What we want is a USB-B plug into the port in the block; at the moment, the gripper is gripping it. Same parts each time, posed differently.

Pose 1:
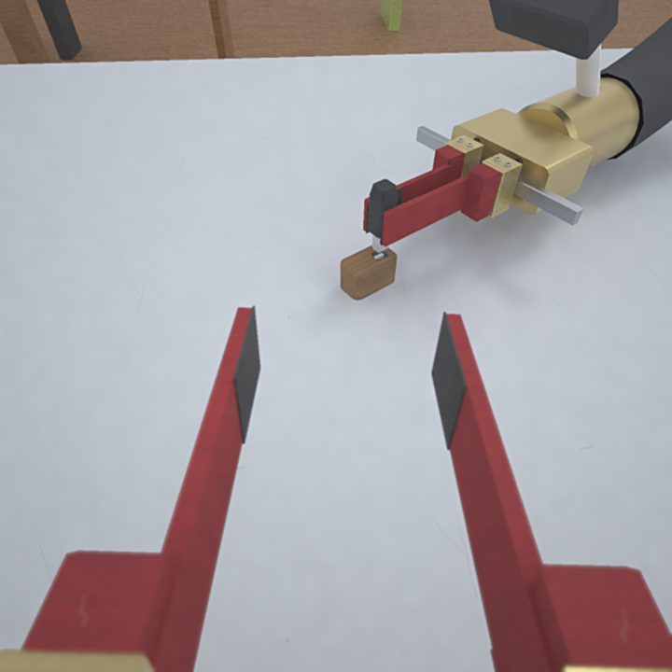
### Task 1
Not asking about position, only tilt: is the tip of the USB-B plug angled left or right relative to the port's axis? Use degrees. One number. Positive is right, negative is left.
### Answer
0

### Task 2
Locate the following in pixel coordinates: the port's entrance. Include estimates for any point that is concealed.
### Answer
[378, 254]

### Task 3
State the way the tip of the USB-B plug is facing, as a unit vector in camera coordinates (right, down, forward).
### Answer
[0.00, 0.67, 0.75]

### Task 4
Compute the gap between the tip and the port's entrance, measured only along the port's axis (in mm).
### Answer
5.4 mm

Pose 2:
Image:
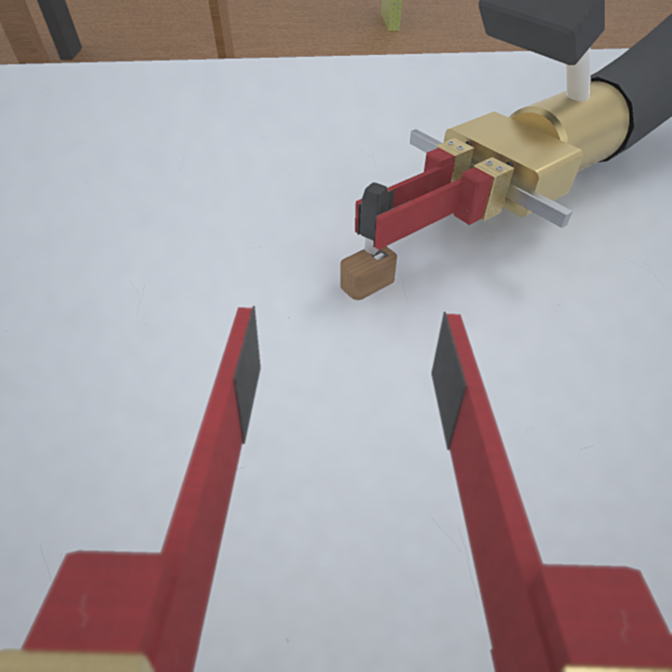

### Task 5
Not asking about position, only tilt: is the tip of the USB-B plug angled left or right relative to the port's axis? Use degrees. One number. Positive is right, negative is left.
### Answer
0

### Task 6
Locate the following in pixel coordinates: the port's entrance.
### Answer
[378, 254]

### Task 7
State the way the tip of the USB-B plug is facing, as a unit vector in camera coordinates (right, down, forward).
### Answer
[0.00, 0.67, 0.75]

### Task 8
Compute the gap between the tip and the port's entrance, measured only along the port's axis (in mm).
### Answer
2.0 mm

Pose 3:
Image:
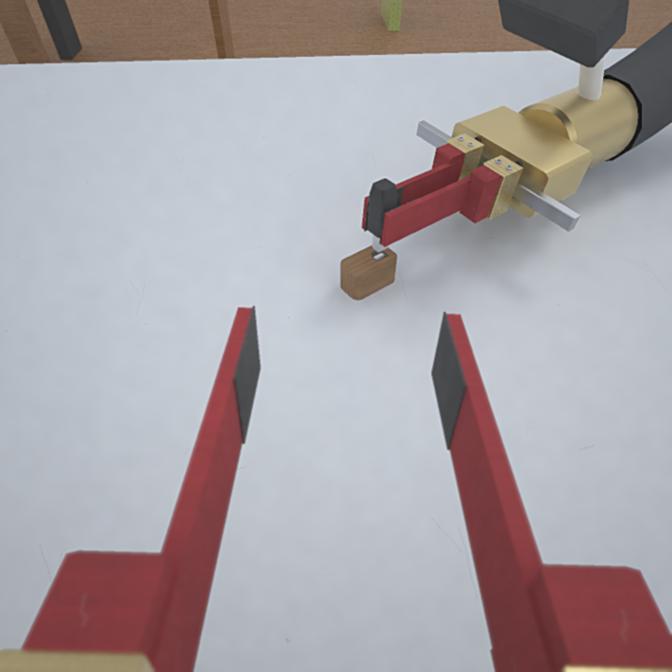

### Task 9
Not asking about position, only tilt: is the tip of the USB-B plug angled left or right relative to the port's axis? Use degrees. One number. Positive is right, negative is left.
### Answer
0

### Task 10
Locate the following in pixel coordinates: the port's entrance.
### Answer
[378, 254]

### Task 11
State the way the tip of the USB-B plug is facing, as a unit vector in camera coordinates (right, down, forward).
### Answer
[0.01, 0.66, 0.75]

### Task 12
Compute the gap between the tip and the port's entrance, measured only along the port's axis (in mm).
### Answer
5.7 mm

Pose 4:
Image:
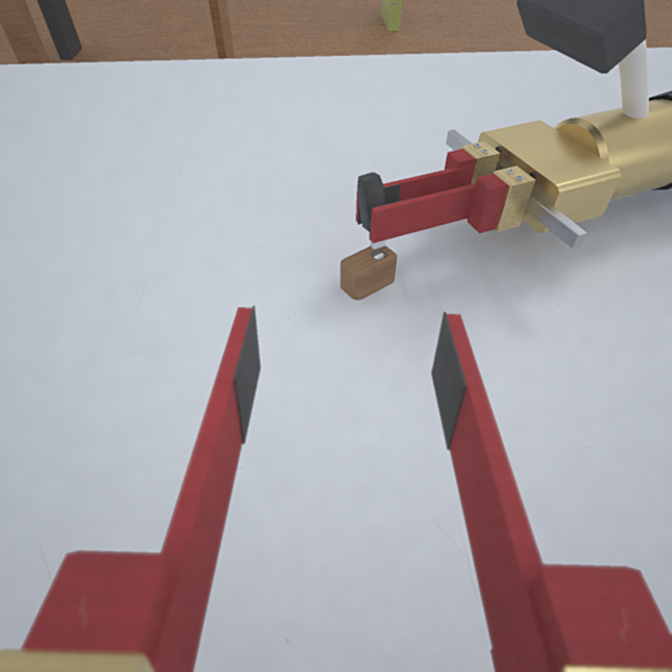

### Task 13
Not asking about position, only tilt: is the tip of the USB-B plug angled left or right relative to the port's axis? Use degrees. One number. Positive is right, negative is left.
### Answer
10

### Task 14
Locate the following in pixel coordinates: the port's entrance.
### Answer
[378, 254]

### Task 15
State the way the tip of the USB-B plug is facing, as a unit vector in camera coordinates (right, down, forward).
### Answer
[0.16, 0.79, 0.59]

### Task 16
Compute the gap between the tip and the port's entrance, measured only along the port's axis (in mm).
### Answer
7.6 mm

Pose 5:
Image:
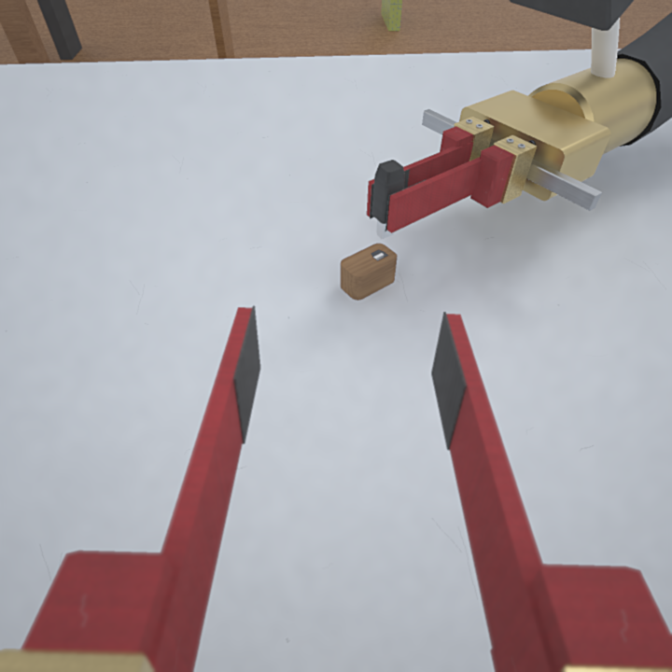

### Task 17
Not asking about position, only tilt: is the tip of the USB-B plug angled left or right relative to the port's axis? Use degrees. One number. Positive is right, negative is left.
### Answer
-1

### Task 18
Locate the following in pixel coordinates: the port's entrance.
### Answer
[378, 254]

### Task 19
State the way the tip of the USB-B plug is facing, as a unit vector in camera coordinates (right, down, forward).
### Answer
[-0.01, 0.65, 0.76]

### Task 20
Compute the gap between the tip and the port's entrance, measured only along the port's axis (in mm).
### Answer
20.7 mm

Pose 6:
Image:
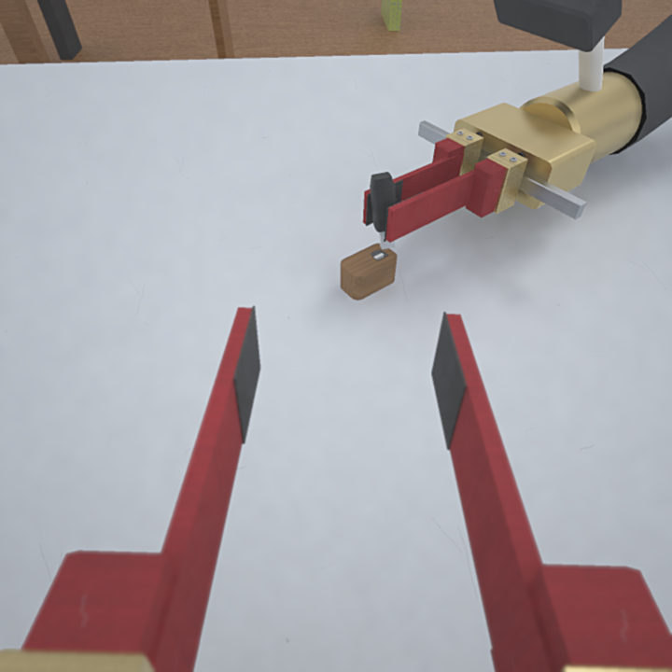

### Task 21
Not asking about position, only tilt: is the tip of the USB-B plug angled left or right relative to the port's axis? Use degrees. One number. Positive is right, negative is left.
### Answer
9

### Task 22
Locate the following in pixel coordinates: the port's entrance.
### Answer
[378, 254]

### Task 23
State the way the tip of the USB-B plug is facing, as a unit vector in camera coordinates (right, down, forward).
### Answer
[0.14, 0.79, 0.59]

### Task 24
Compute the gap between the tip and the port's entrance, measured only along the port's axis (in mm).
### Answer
8.9 mm

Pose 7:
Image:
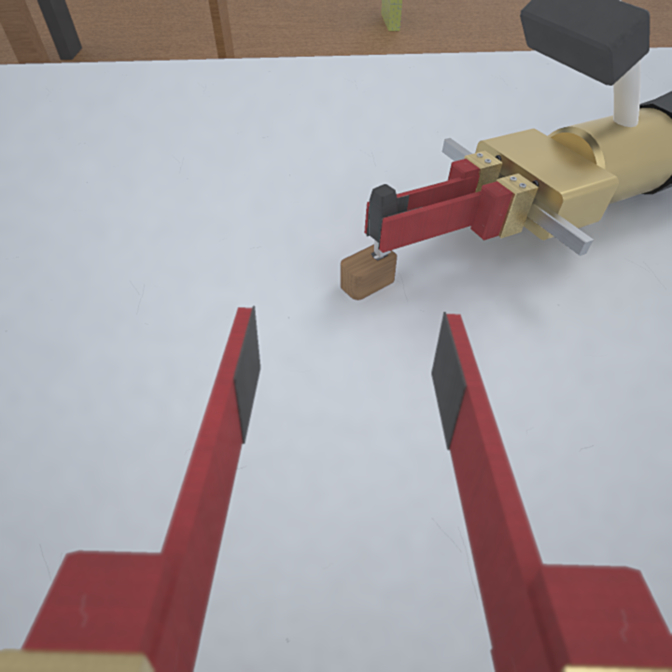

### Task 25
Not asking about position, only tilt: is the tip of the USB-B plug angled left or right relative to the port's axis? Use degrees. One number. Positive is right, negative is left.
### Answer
2

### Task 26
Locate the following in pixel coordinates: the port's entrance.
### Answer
[378, 254]

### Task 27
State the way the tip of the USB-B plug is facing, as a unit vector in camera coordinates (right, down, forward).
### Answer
[0.04, 0.66, 0.75]

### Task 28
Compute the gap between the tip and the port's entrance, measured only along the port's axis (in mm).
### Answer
3.9 mm

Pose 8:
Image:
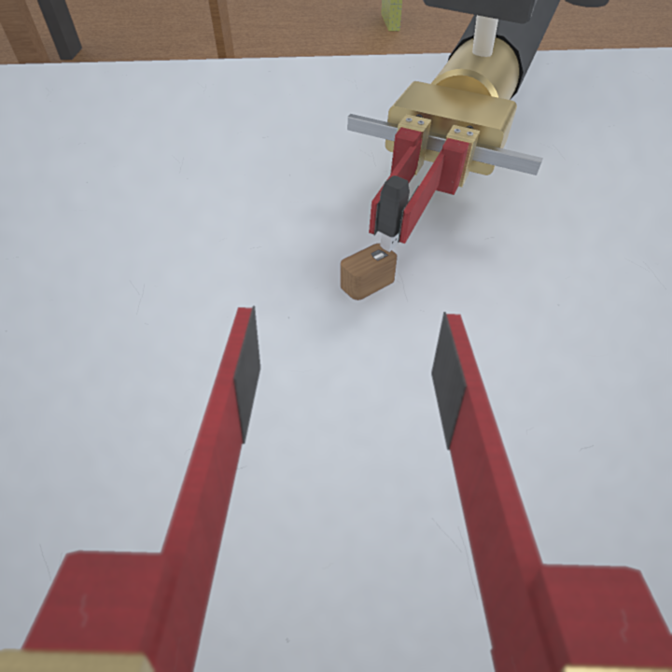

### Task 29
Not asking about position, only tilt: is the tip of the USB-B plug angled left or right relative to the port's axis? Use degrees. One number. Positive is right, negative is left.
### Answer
-2

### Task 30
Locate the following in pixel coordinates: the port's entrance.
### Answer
[378, 254]

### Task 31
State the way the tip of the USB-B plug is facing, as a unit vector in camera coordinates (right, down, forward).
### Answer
[-0.02, 0.64, 0.77]

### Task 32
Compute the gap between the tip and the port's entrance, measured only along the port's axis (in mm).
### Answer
11.6 mm
